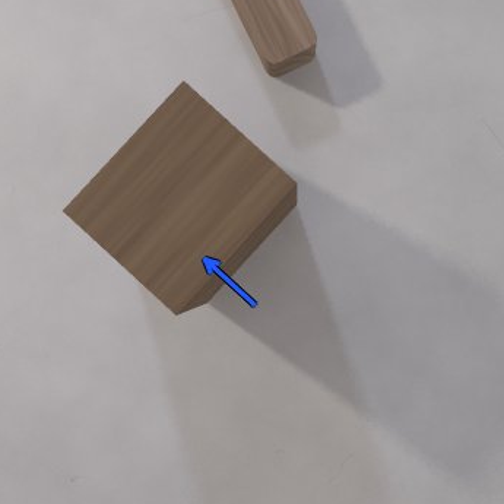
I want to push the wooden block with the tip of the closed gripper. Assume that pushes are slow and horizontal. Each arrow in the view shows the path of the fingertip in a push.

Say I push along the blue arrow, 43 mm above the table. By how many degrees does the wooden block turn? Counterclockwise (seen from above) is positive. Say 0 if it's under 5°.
-6
